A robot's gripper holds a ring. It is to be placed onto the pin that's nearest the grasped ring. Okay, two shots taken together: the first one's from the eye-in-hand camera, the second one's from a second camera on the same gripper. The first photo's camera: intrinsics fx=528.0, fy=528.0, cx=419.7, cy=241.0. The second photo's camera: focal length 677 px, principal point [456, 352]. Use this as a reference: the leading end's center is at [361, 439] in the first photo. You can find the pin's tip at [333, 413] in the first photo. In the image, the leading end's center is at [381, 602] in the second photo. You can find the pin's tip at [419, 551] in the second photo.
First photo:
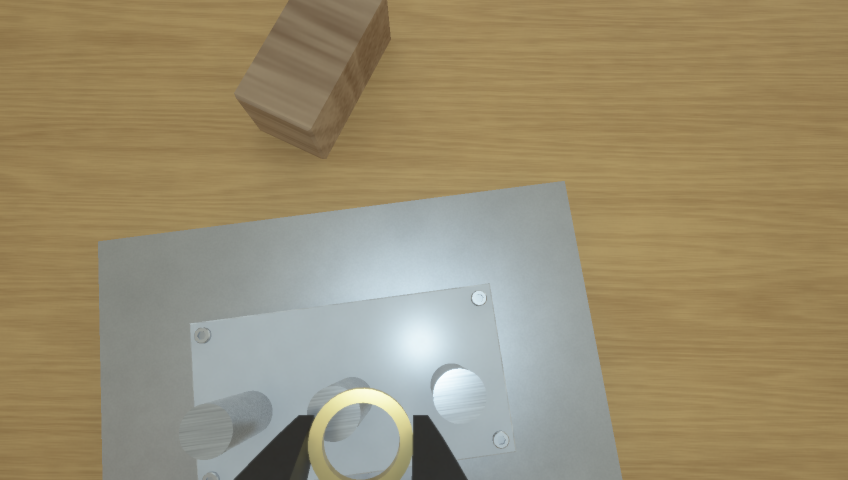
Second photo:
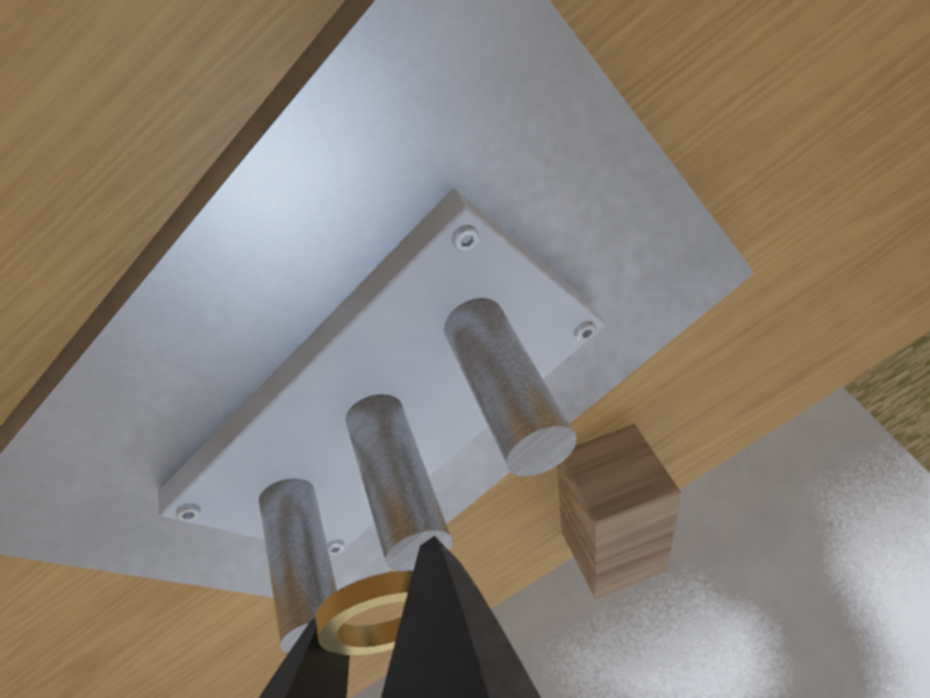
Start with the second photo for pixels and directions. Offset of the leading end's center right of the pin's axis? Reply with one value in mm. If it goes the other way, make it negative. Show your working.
Leading end at [381, 602], pin at [419, 551]
Gap along the axis ≈ 9.0 mm
Pushed straight on, it lands at [372, 567]
Its miss has a component of 49.7 px left
Scale that way ≈ 4.36 px/mm
Offset = 49.7 / 4.36 = 11.4 mm
Answer: -11.4
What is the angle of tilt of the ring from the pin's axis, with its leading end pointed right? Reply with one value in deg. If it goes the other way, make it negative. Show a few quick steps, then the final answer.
Leading end at [381, 602]
10 mm back along its center line: [390, 647]
If it were straight, that would be at [393, 646]
The difference has a component of 3.4 px left
At about 4.81 px/mm, that's 3.4 / 4.81 = 0.7 mm
Its rear end leans asin(0.7 / 10) = 4° that way, so its leading end points right
Answer: 4
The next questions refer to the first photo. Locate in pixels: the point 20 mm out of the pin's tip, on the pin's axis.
[321, 423]
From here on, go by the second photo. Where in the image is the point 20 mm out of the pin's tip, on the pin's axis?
[445, 632]
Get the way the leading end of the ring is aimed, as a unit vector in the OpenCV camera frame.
[-0.26, -0.71, 0.66]
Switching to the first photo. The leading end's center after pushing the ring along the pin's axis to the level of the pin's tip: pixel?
[365, 434]
